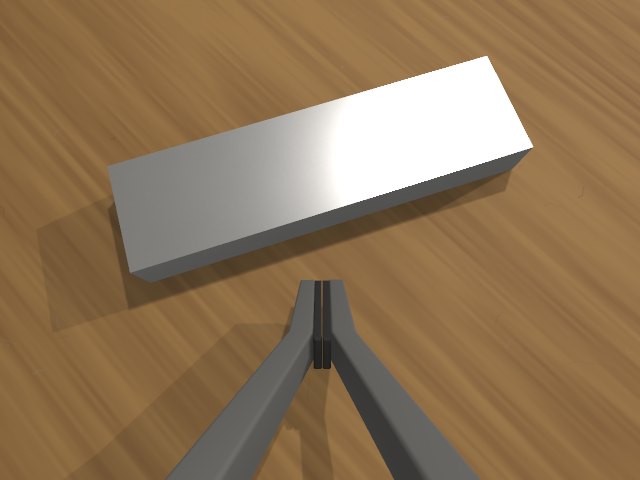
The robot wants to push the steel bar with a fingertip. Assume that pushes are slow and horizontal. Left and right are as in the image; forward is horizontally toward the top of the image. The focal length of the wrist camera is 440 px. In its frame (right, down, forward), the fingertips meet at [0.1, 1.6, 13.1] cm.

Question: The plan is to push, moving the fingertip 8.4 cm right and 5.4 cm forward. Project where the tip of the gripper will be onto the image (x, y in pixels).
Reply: [574, 129]

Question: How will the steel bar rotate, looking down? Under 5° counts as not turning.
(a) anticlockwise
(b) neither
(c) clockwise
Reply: b
